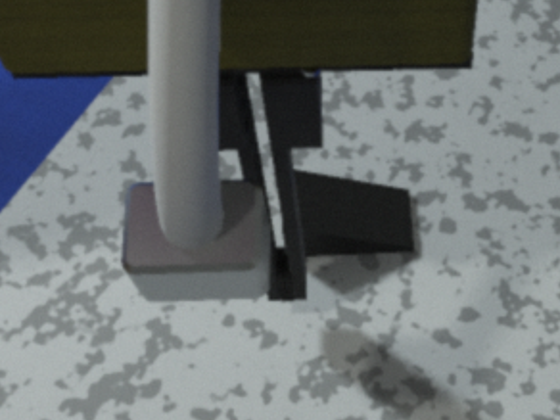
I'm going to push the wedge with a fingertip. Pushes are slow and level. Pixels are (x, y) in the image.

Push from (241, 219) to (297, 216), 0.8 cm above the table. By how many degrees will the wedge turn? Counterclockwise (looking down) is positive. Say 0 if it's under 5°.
0
